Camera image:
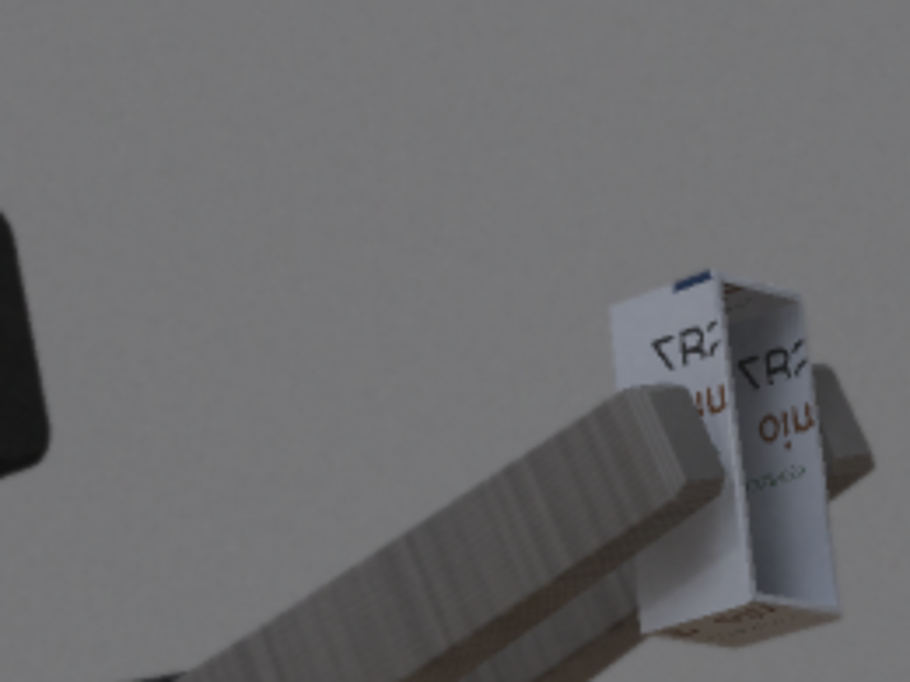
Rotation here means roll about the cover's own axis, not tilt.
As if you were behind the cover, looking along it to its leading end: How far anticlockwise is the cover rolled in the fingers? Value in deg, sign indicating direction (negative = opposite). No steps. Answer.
13

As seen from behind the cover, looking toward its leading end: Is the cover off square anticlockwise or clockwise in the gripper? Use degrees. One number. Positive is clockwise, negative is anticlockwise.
-13

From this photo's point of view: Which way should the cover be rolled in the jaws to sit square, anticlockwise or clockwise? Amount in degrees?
13° anticlockwise
